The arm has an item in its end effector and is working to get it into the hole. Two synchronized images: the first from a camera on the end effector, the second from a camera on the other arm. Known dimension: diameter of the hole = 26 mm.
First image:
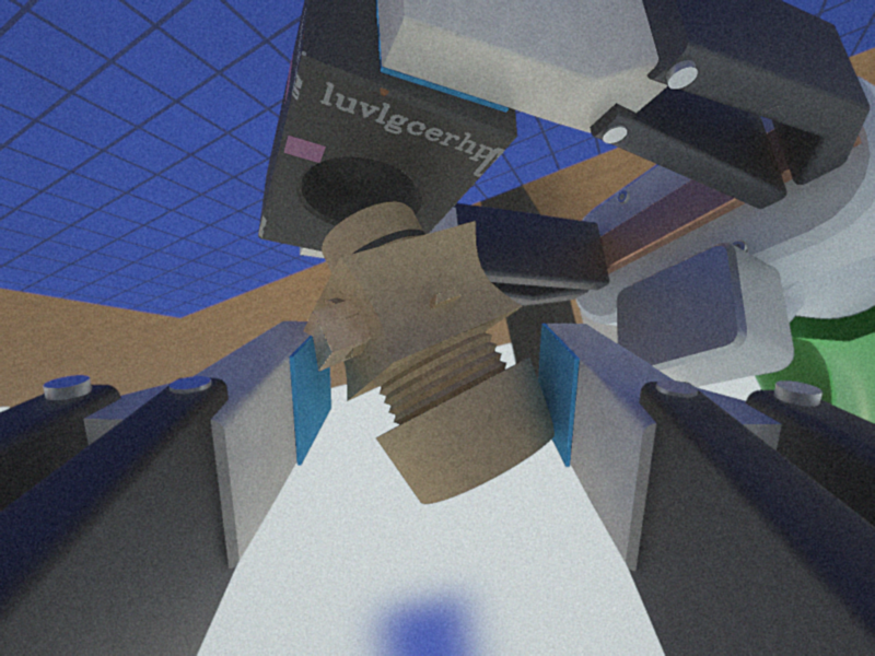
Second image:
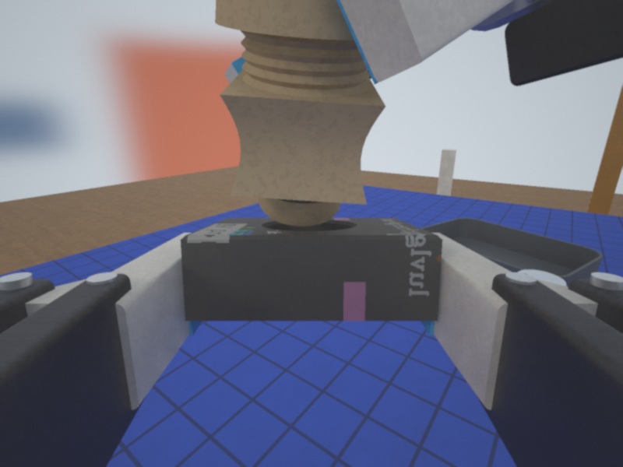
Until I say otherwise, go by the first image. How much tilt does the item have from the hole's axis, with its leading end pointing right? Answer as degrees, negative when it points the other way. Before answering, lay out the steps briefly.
Leading end at (366, 230)
50 mm back along its center line: (469, 428)
If it were straight, that would be at (356, 456)
The difference has a component of 114.6 px right
At about 4.87 px/mm, that's 114.6 / 4.87 = 23.5 mm
Its tail end leans asin(23.5 / 50) = 28° that way, so its leading end points left
Answer: -28
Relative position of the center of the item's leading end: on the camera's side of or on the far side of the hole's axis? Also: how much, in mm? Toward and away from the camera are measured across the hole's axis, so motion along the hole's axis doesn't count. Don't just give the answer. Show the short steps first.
The first image: leading end at (366, 230), hole at (360, 198)
The second image: leading end at (299, 203), hole at (309, 224)
Let g be the gap along the axis, d the offset away from the first image's camera, and s the offset to the right in the first image
s ≈ 1.8 mm
In the first image it looks 6.9 mm out along the axis: 0.83 g + 0.56 d - 0.01 s = 6.9
In the second image it looks -2.6 mm across the axis (right is positive): -0.96 d + 0.27 s = -2.6
Solving: g = 6.2 mm, d = 3.2 mm
Answer: 3.2 mm to the far side
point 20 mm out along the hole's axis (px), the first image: (356, 279)
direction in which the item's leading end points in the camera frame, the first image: [-0.46, -0.88, 0.14]
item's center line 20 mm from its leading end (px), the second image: (303, 134)
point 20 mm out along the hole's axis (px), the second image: (309, 154)
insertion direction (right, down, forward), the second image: [0.00, 0.99, 0.15]
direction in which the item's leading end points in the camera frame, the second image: [-0.06, 0.80, 0.60]
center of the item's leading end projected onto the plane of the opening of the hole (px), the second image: (299, 225)
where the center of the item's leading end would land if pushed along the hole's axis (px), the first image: (367, 207)
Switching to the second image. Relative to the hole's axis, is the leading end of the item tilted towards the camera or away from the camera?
away
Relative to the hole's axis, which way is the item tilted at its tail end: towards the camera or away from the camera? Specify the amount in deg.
28° towards
